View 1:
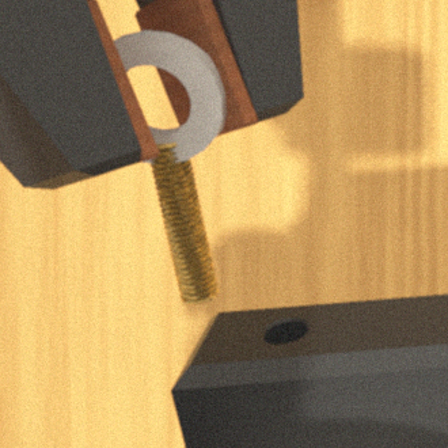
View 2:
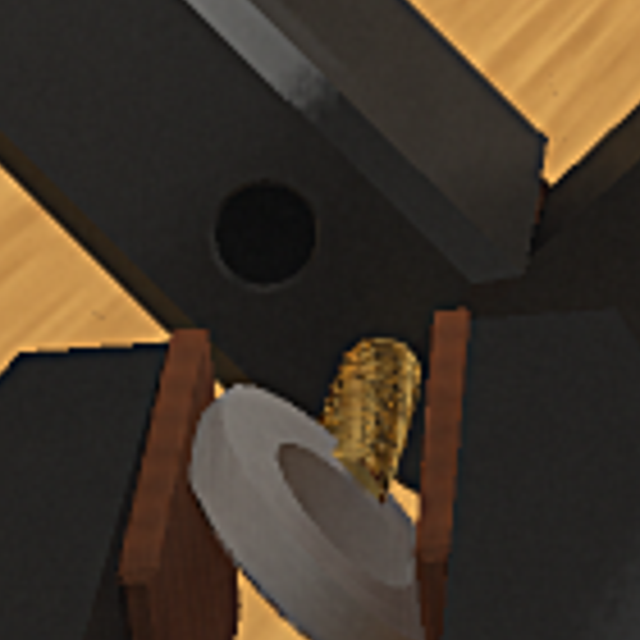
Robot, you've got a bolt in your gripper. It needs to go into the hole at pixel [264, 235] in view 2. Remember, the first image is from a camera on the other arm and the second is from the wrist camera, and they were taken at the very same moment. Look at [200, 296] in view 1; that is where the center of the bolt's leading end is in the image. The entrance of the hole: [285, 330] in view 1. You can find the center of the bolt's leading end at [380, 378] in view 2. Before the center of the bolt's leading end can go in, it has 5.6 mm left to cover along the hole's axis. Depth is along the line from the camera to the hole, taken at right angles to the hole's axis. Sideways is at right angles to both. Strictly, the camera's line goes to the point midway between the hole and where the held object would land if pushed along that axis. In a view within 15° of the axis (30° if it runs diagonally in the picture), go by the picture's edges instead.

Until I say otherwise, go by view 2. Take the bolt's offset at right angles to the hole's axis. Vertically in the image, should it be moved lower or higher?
Higher
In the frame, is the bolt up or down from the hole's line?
It's down from the line in the frame.
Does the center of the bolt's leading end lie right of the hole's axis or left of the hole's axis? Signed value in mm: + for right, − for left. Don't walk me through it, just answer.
6.2
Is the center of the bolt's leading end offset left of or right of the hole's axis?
right
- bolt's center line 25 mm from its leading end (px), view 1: [152, 79]
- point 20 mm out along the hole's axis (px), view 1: [255, 170]
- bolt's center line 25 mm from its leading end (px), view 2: [317, 553]
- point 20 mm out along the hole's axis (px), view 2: [203, 340]
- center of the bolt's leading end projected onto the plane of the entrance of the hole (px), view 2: [390, 347]
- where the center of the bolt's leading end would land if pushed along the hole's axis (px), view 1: [210, 339]
